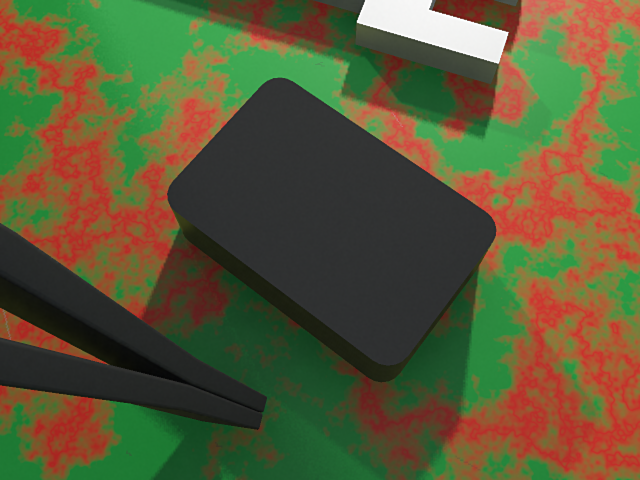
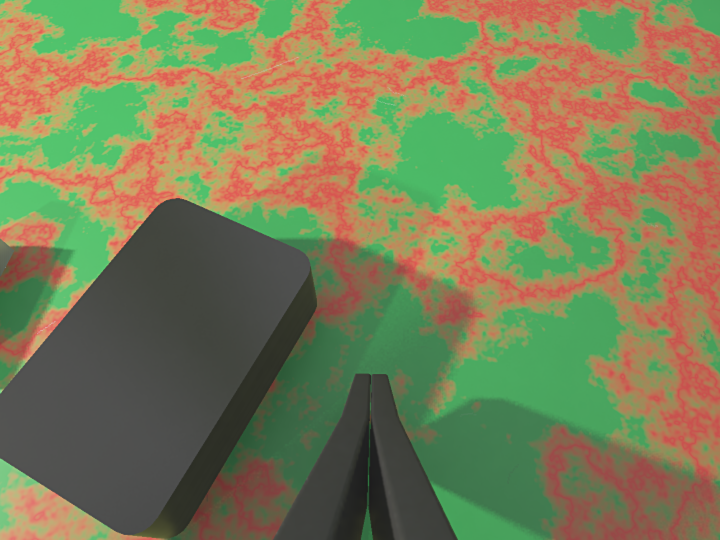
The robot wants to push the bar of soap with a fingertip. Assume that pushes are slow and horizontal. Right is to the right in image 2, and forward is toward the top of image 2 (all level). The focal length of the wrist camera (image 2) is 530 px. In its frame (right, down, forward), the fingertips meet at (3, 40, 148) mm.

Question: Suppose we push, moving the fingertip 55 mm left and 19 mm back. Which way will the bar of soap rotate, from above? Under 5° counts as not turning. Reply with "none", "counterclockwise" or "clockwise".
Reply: clockwise

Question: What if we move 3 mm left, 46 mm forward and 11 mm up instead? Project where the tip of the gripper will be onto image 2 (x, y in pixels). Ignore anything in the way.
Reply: (360, 252)
